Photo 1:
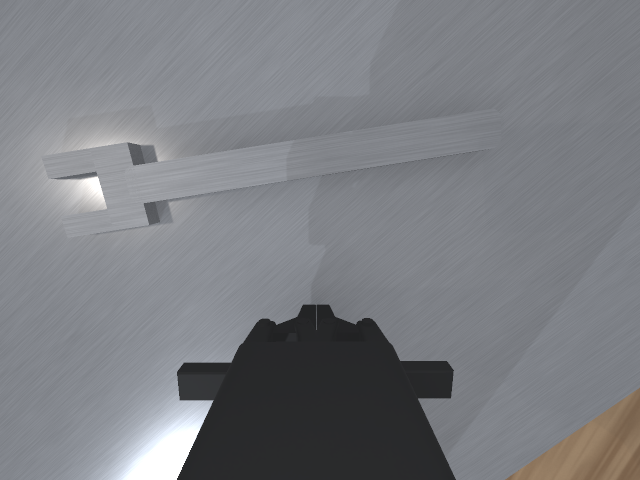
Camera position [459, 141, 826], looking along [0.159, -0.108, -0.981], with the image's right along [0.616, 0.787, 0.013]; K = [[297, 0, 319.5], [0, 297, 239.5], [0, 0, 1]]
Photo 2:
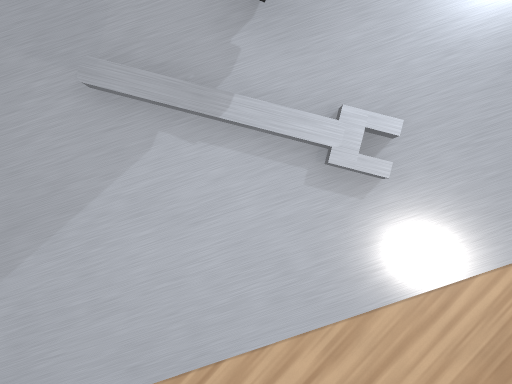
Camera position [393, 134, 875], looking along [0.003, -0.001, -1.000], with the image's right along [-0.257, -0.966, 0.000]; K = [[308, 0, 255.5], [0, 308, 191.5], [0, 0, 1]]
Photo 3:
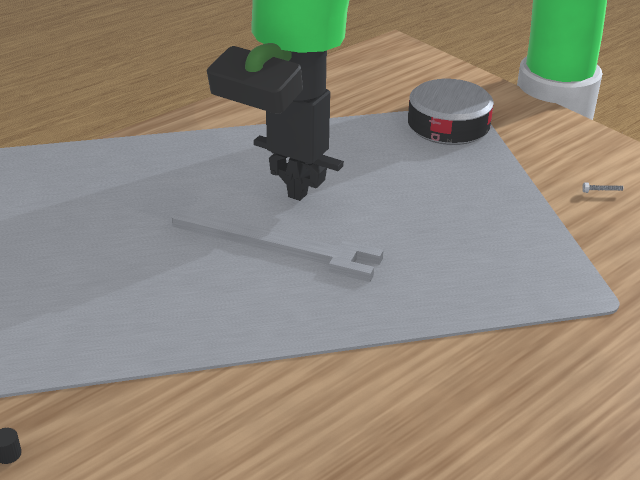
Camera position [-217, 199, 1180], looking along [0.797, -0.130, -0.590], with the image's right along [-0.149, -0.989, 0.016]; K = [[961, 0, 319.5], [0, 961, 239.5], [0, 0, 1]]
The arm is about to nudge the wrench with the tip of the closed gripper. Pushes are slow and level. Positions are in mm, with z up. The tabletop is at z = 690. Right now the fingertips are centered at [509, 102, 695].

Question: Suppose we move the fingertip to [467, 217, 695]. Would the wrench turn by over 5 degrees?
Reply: Yes.

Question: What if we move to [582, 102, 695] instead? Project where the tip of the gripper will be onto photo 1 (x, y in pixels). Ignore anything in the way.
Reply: [404, 422]
